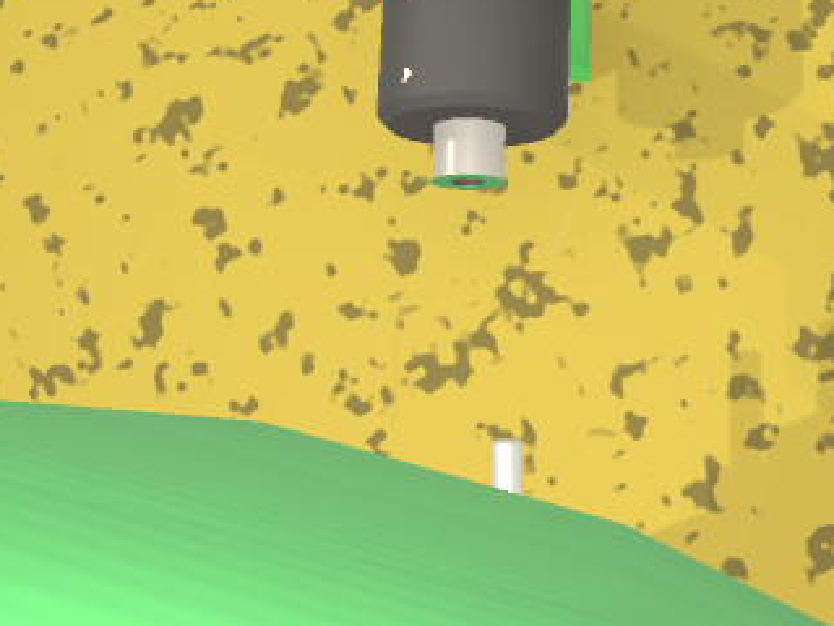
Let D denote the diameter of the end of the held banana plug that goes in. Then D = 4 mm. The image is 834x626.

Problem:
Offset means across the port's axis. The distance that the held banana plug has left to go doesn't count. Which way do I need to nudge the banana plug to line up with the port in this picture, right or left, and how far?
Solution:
Left, 5.5 mm
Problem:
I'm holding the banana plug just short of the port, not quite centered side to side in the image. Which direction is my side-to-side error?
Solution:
Rightward.
